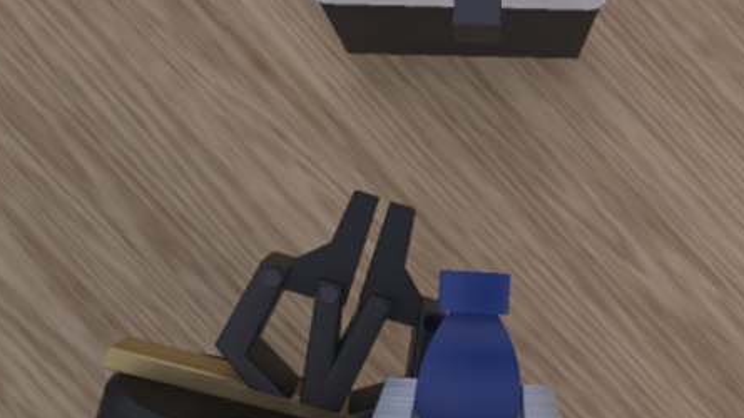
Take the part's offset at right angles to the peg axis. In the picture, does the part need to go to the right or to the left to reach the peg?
It needs to go to the left.
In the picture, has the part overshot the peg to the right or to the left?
It has overshot to the right.
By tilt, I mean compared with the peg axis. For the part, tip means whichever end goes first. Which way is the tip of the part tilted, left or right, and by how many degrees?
Right, 2 degrees
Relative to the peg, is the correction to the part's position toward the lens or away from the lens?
Toward the lens
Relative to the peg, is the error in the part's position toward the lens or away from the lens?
Away from the lens
